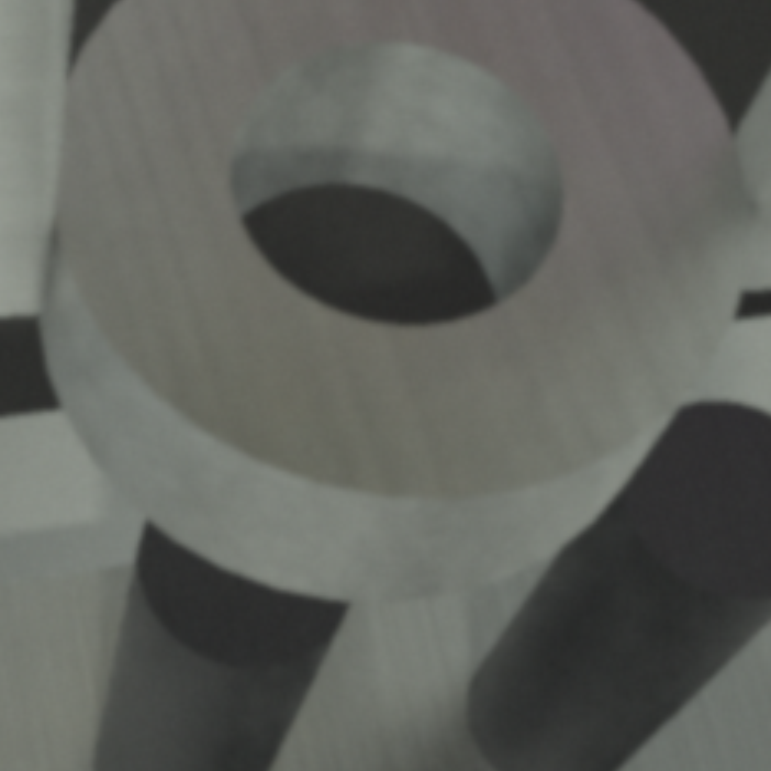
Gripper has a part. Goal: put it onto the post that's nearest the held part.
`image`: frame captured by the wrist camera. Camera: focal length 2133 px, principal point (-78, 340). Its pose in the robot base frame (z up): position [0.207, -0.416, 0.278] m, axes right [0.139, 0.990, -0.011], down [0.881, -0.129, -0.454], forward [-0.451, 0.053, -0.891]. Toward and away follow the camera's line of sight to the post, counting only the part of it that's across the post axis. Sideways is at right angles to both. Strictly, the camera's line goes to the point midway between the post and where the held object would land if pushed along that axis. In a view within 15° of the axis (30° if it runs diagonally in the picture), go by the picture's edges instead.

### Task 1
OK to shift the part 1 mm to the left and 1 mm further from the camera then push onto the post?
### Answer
Yes. It's already straight, so go ahead.
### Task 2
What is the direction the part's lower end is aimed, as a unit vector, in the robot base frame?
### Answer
[0.00, 0.00, -1.00]
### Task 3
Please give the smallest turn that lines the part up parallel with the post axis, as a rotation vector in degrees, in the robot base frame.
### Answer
[0, 0, 0]
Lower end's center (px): (349, 310)
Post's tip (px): (246, 563)
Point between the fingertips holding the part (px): (364, 271)
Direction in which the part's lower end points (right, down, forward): [0.01, 0.45, 0.89]
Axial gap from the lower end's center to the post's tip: 53 mm
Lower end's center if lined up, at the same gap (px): (340, 291)
